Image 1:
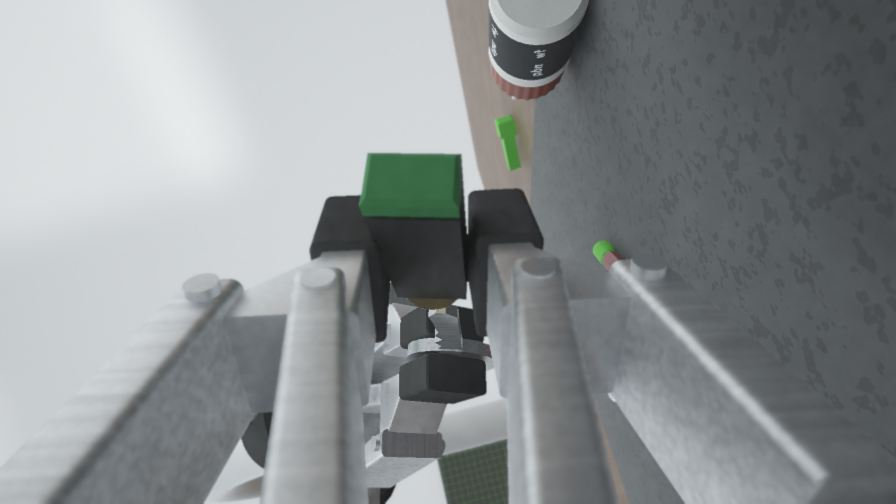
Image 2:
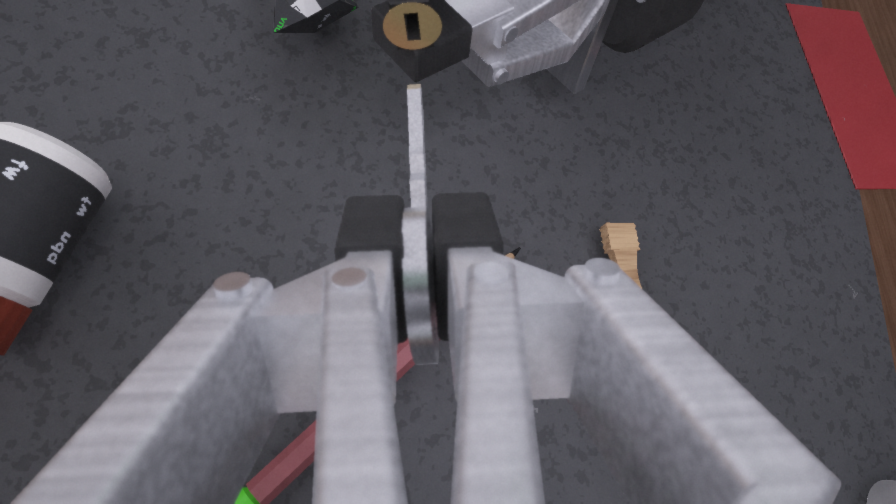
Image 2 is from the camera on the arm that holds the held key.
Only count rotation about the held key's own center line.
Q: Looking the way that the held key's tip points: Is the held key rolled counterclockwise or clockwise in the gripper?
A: Counterclockwise
